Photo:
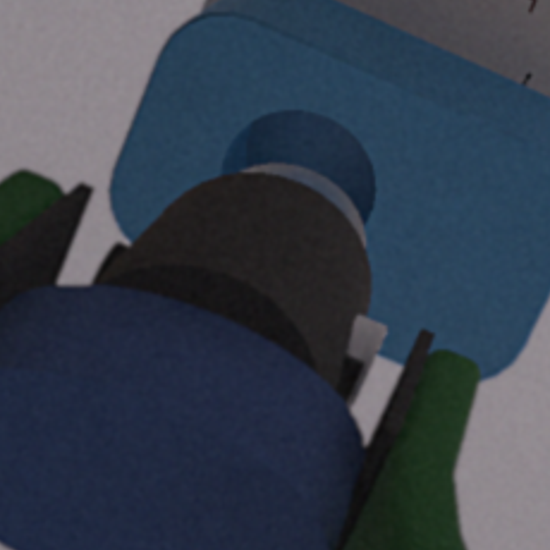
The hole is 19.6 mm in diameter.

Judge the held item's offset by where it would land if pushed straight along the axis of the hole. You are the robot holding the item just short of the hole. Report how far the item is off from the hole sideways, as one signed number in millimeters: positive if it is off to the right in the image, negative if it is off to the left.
+6 mm
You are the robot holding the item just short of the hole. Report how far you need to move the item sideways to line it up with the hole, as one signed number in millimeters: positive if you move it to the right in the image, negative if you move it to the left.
-6 mm
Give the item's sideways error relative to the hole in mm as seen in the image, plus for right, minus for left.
+6 mm
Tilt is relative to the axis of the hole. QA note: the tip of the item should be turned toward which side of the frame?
Right
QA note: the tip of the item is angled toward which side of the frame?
Left
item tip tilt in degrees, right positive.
-2.0
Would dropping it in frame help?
Yes
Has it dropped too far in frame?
No
